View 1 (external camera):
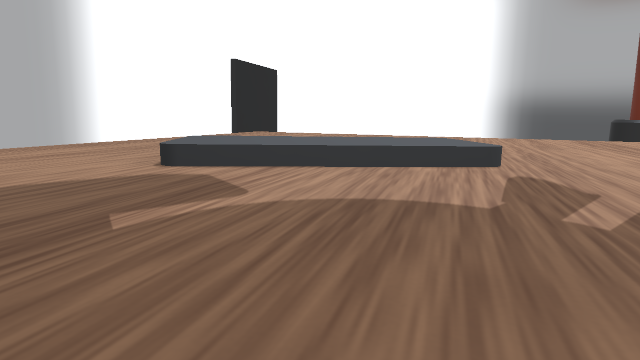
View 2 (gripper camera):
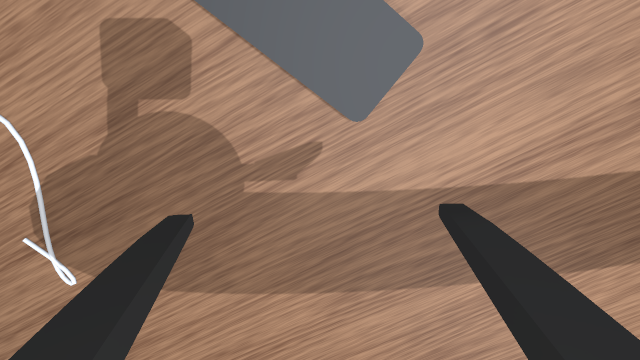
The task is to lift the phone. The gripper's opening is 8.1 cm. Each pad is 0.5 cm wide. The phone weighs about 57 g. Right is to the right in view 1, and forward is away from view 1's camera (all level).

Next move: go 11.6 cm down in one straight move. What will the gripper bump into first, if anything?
Nothing
